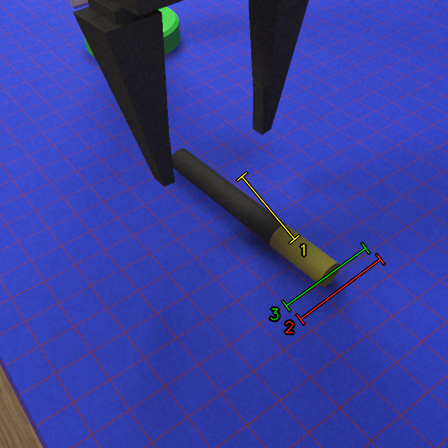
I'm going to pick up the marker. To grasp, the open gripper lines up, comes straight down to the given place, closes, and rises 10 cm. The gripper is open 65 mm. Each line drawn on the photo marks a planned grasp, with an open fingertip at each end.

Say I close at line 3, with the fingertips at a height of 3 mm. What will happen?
It's held firmly, and lifts cleanly.
